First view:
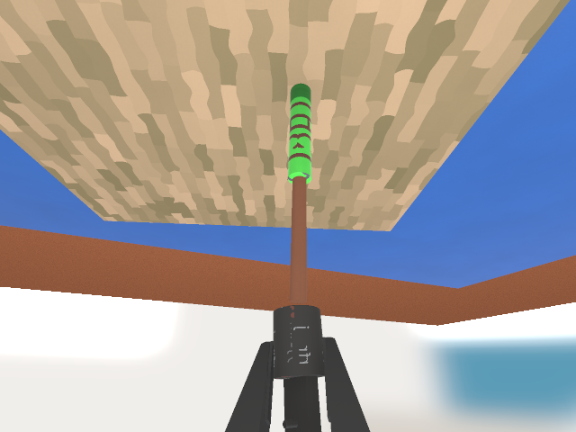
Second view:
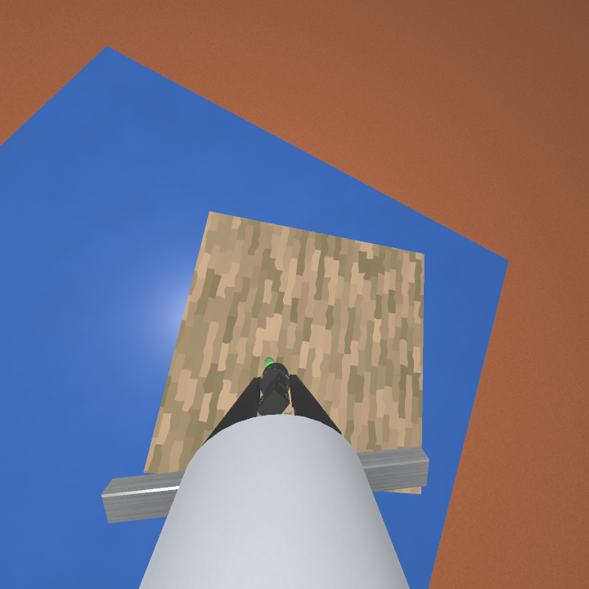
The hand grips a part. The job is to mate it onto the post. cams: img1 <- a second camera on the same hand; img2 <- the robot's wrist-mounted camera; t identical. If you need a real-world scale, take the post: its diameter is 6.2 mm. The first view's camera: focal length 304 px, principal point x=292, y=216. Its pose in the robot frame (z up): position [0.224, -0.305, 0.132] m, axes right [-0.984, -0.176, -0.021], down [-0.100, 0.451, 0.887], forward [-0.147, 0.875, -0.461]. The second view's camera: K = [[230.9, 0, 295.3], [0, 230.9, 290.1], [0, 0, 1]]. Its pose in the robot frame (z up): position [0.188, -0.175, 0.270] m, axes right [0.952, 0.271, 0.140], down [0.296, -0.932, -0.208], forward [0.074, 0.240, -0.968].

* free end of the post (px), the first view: x=298, y=301
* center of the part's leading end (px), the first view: x=296, y=311
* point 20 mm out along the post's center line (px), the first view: x=297, y=363
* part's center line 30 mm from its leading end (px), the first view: x=301, y=410
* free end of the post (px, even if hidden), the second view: x=274, y=377
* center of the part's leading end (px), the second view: x=275, y=376
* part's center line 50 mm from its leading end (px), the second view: x=273, y=400
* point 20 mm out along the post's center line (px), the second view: x=276, y=383
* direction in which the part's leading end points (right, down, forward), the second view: [-0.07, 0.15, 0.99]
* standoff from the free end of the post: 3 mm
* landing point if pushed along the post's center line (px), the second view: x=275, y=375
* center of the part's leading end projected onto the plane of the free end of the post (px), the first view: x=296, y=302

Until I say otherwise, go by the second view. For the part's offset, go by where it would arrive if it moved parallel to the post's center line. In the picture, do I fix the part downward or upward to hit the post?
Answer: Fix it downward in the picture.

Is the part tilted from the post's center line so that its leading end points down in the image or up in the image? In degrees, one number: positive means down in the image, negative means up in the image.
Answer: -3

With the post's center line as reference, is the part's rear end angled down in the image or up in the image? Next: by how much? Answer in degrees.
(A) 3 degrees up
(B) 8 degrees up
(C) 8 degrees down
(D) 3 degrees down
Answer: D

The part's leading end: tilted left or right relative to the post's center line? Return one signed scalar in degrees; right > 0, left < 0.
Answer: 4

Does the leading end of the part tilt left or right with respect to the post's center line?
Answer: right

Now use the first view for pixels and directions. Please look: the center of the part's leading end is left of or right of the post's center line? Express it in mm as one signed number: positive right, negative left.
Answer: 0
